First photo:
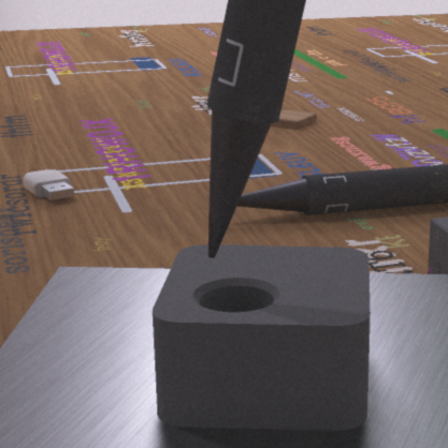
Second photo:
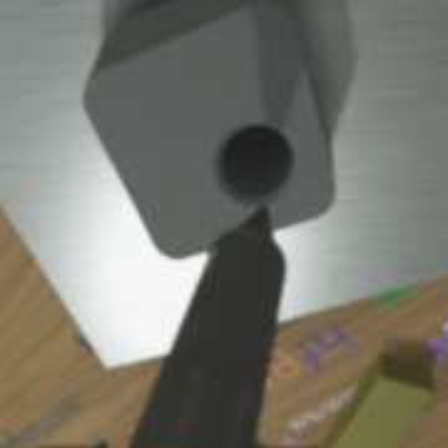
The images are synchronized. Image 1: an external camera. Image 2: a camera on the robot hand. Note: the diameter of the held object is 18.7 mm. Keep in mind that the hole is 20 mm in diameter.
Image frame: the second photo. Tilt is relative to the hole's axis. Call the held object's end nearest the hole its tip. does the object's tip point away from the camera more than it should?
yes

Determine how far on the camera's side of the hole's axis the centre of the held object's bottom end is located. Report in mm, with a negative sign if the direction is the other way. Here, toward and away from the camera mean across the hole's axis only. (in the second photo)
-6

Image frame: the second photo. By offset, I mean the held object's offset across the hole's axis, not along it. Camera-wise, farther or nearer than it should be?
Farther

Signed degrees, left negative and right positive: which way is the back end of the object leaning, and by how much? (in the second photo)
-5.3°

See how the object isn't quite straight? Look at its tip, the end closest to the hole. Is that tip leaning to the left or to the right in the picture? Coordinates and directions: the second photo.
Right
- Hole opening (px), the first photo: (236, 294)
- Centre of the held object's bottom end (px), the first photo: (211, 256)
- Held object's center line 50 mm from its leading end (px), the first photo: (250, 75)
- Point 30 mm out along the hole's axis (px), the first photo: (234, 187)
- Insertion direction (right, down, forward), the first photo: [-0.01, 0.94, 0.33]
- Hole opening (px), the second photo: (256, 165)
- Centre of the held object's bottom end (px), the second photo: (264, 207)
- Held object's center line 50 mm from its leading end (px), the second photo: (240, 286)
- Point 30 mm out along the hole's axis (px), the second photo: (254, 227)
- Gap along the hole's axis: 11 mm
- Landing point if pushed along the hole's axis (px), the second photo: (264, 186)
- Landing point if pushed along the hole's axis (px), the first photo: (212, 294)

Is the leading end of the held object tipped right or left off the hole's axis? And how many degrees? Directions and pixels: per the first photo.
Left, 12.7°

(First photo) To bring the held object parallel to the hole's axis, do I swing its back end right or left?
Left
